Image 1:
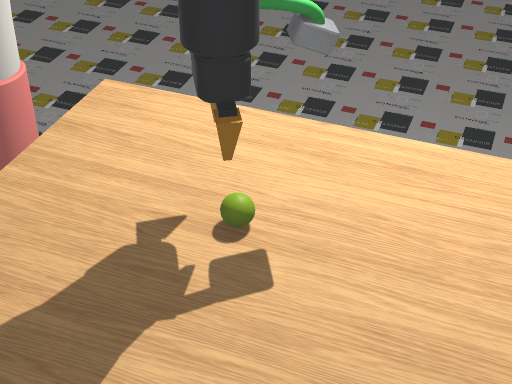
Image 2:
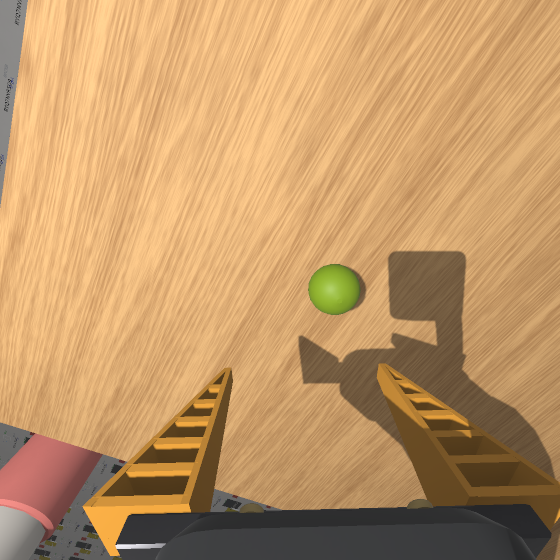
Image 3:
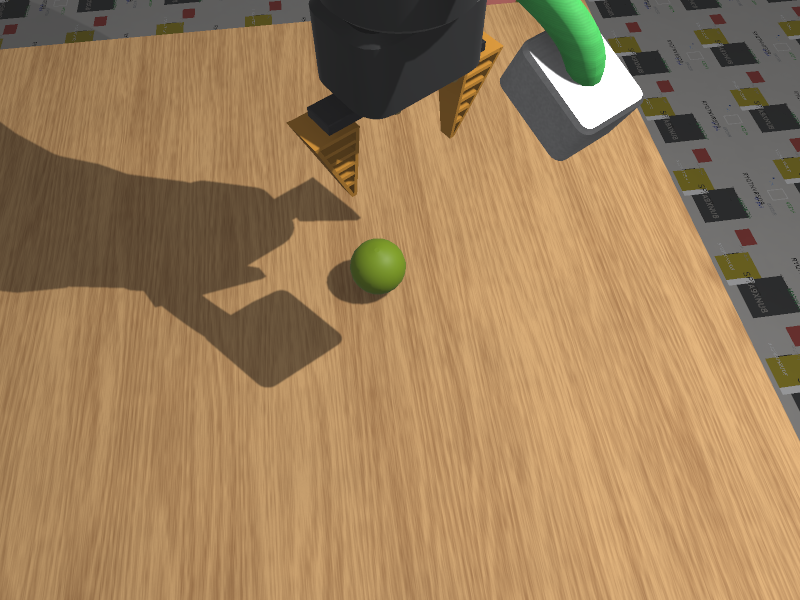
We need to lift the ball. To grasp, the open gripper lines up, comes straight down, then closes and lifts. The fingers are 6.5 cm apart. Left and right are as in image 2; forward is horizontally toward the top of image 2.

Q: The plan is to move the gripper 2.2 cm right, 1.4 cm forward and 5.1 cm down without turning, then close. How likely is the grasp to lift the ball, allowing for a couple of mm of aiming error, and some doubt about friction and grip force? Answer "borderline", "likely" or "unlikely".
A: unlikely
